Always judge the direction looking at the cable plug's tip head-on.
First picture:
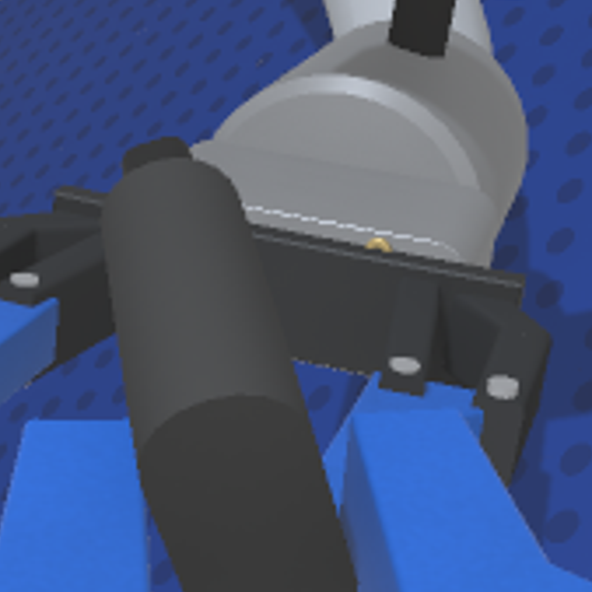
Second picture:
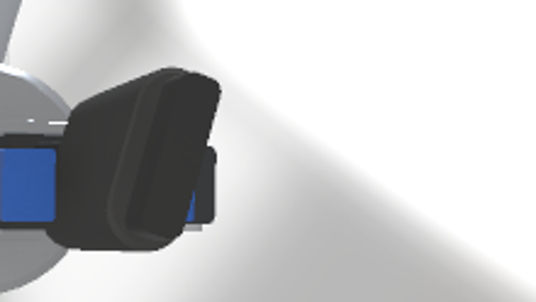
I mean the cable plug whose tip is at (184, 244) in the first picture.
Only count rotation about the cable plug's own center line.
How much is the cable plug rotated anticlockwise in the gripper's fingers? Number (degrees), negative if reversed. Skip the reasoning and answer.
-17

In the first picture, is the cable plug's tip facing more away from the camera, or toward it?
away
